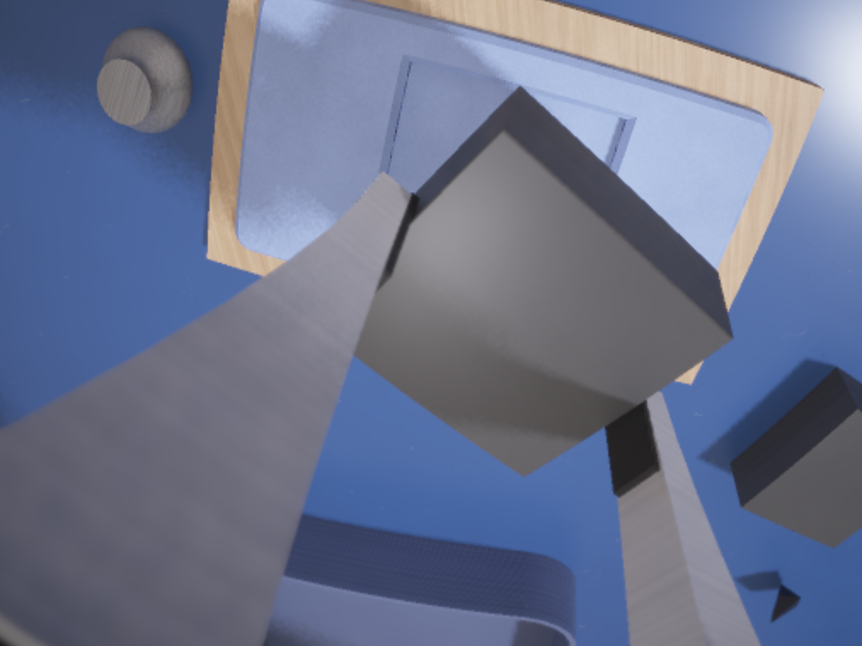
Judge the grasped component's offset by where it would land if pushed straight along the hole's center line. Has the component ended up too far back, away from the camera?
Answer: No

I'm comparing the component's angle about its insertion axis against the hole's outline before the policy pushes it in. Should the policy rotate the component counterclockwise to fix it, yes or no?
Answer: Yes.

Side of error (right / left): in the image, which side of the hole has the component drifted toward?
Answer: Right

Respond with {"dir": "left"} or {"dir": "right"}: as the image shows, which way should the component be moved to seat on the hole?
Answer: {"dir": "left"}

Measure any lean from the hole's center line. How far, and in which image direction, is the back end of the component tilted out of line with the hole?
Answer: 3° to the left

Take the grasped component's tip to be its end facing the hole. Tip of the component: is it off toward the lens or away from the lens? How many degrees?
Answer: Toward the lens, 2°
